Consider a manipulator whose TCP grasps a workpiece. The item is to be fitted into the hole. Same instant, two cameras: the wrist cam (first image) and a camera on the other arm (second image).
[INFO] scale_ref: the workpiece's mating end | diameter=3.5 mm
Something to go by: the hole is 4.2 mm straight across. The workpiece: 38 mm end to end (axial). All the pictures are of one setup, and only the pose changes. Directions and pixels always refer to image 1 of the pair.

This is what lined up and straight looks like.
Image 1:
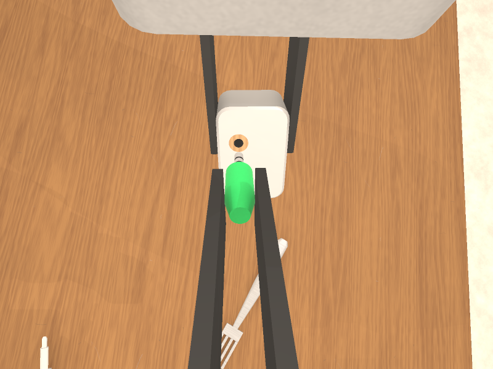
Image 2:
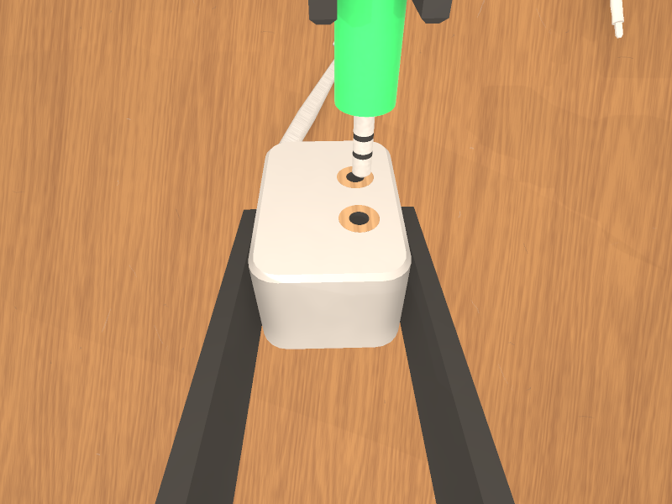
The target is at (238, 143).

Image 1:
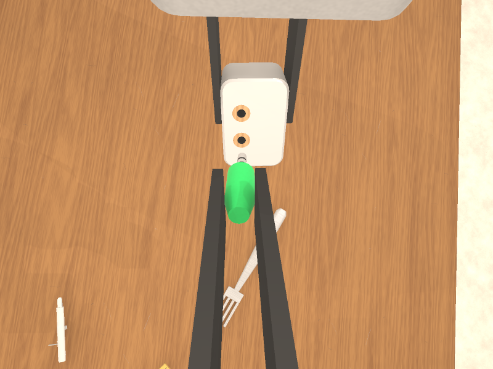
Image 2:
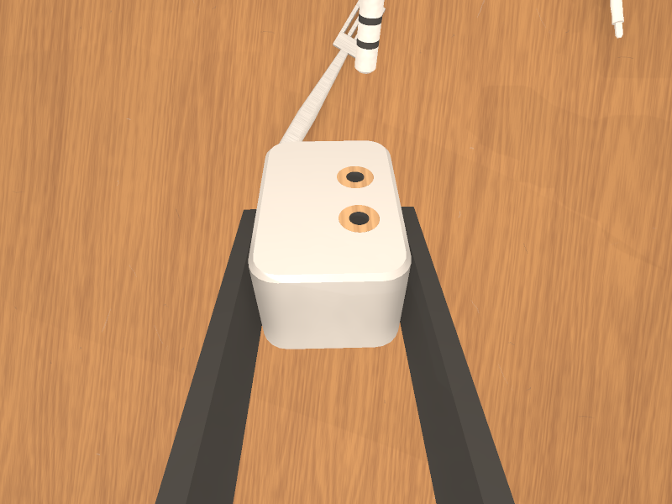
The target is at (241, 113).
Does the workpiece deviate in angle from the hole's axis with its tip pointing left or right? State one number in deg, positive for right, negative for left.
2.5

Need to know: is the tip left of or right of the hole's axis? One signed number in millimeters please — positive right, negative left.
0
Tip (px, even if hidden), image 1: (242, 155)
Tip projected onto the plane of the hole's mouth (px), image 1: (240, 123)
